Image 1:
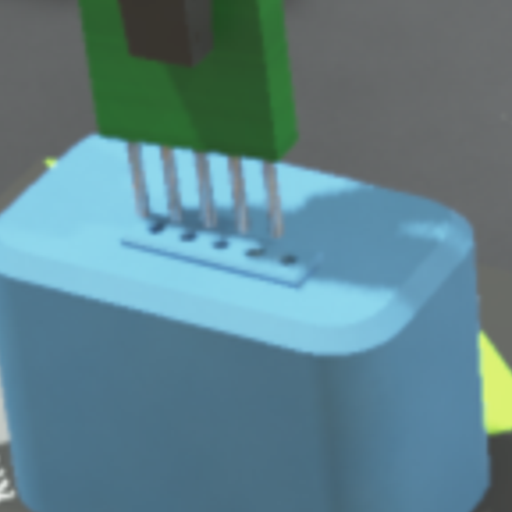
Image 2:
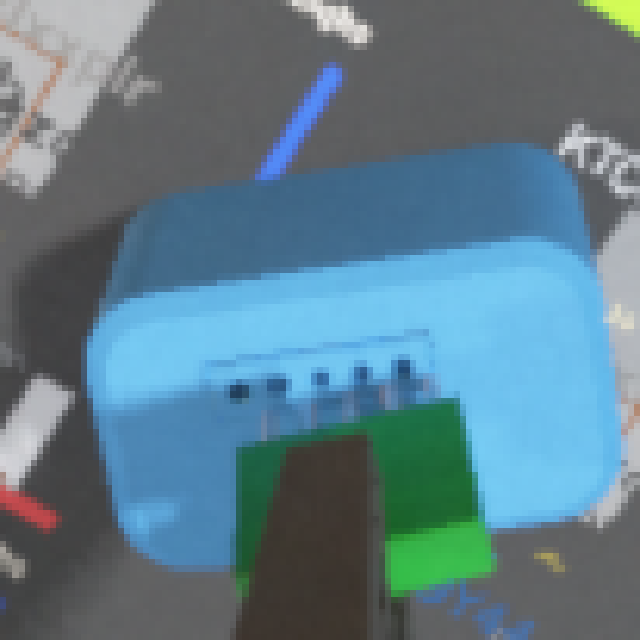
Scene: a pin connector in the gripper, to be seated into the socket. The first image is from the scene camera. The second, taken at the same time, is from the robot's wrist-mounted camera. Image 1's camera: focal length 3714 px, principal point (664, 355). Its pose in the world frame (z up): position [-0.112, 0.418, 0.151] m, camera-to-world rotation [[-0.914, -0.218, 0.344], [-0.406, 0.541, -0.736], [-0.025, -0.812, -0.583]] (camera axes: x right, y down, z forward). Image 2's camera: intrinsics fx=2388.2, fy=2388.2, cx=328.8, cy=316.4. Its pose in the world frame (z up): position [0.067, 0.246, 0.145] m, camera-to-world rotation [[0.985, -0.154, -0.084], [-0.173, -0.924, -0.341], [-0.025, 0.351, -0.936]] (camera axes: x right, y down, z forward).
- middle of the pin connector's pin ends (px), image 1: (210, 224)
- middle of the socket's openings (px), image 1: (221, 243)
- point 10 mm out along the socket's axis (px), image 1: (210, 153)
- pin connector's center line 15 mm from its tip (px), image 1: (191, 83)
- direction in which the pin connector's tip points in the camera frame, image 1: [0.05, 0.84, 0.54]
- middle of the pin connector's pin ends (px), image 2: (349, 398)
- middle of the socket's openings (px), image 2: (320, 380)
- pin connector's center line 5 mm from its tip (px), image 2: (351, 423)
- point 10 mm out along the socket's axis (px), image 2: (316, 426)
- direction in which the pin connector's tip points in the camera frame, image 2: [-0.03, -0.38, 0.92]
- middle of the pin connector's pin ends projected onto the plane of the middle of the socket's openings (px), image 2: (349, 396)
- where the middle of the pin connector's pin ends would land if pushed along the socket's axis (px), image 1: (210, 228)
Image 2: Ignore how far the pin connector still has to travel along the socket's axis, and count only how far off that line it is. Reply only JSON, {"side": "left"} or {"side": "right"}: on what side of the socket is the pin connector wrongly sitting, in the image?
{"side": "right"}
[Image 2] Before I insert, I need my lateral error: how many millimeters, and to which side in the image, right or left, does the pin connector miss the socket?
3 mm, right
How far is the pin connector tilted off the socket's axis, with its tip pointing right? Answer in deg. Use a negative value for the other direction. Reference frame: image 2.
-3
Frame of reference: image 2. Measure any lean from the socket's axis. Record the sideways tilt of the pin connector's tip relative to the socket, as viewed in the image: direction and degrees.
Left, 3°
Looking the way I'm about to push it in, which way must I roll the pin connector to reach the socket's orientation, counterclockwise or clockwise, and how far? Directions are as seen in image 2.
Clockwise, 4°.
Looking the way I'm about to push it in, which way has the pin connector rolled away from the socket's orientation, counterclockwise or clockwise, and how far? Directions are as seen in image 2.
Counterclockwise, 4°.
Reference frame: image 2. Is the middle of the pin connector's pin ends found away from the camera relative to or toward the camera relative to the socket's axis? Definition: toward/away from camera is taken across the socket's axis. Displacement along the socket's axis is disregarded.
away
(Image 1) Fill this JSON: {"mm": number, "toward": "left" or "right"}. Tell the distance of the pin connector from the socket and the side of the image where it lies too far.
{"mm": 1, "toward": "left"}
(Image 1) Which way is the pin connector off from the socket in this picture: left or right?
left
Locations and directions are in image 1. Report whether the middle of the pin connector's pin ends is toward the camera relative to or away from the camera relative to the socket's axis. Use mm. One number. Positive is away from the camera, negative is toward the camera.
3
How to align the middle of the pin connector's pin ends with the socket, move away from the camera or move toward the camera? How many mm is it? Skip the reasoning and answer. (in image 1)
toward, 3 mm
